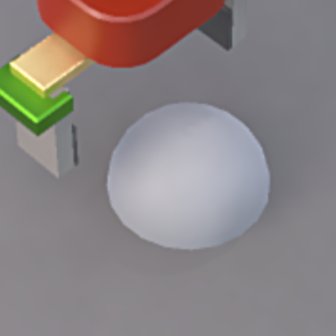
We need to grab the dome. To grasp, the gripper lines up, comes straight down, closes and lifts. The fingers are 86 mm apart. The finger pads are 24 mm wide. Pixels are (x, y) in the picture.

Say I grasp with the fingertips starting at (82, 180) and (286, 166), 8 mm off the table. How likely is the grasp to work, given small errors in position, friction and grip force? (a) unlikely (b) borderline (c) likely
c
